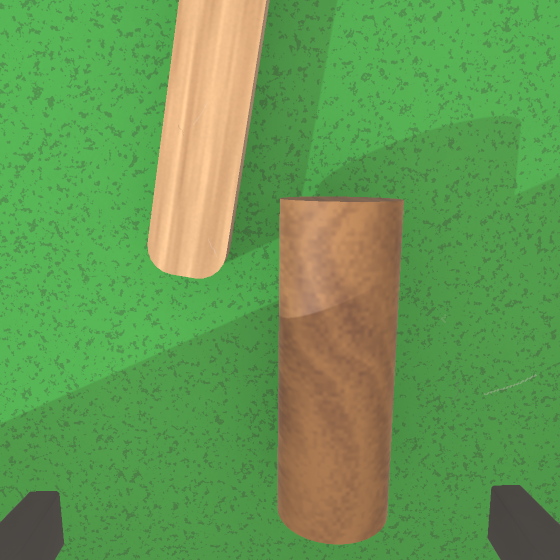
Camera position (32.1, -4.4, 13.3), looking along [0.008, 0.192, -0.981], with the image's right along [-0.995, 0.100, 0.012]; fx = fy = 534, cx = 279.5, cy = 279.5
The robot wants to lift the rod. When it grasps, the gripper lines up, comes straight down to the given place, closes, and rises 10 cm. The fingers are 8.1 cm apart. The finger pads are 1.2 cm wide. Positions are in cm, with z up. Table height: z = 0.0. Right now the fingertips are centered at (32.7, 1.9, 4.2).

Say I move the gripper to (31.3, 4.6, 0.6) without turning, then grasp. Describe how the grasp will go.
The fingers miss it, and close on air.
